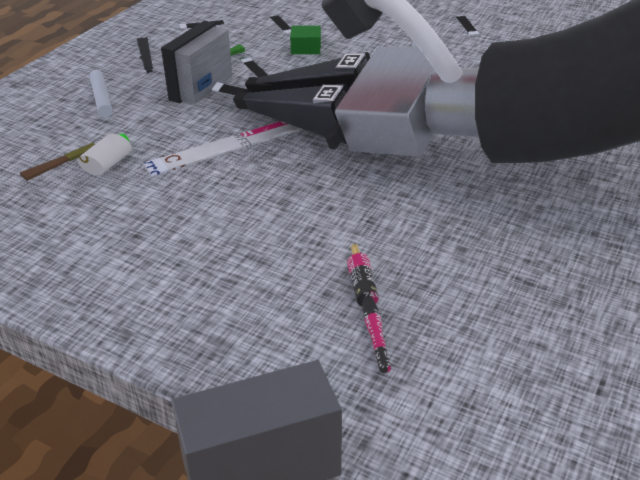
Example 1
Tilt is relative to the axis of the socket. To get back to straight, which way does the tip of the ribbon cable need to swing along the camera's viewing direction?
Away from the camera
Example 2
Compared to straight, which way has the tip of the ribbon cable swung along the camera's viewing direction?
Toward the camera
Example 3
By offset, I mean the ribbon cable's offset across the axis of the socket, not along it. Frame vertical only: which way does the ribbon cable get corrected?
Toward the top
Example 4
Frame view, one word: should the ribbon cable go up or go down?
up
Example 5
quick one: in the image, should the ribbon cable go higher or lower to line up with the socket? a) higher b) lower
a
